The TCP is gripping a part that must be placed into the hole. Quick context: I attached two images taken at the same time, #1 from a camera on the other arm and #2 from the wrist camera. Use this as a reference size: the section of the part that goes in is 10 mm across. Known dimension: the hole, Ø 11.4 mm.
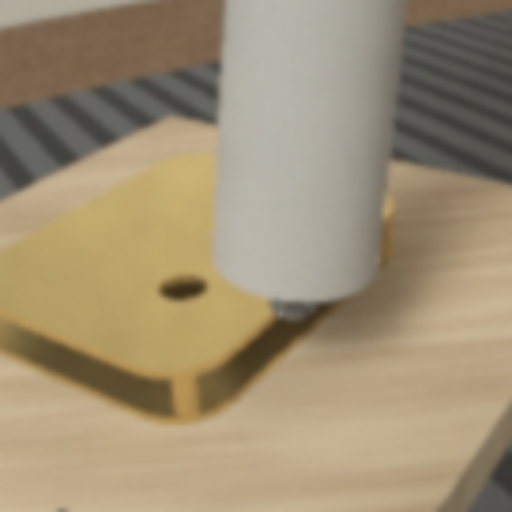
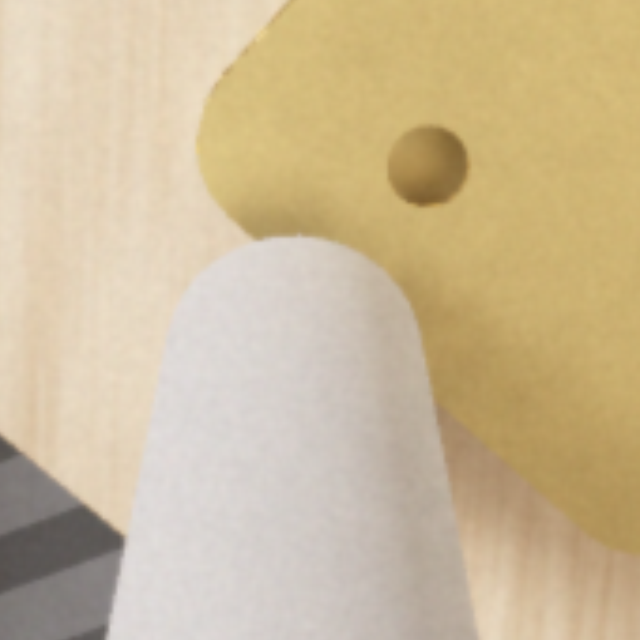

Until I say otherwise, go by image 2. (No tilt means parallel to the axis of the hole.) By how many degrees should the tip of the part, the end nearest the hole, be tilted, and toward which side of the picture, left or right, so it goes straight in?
2° to the left
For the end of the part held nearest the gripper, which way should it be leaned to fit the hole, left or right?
right
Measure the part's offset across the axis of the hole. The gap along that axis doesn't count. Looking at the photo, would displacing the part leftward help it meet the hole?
No
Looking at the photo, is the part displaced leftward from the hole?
Yes
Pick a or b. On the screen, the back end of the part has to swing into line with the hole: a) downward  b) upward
b
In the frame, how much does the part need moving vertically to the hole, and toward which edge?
21.7 mm, toward the top edge
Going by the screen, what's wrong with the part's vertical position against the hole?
It's low
